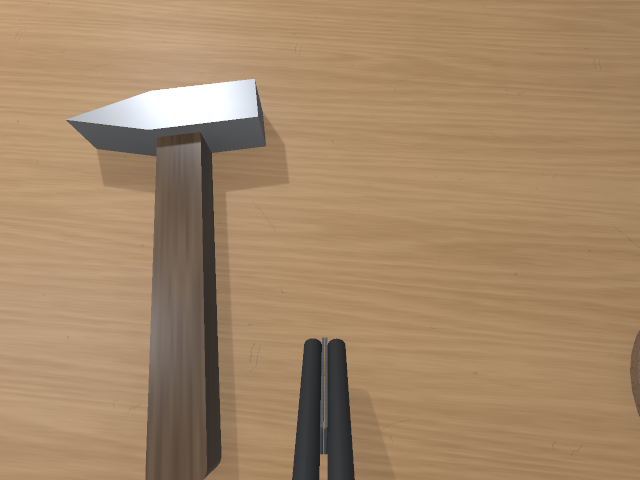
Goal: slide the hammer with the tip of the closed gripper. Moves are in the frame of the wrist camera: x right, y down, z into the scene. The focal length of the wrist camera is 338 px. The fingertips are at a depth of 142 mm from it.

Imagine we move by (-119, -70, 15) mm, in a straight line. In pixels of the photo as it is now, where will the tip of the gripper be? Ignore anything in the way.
(67, 189)

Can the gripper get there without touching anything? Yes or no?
No

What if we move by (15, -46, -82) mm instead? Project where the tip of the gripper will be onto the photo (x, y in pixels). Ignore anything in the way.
(415, 240)
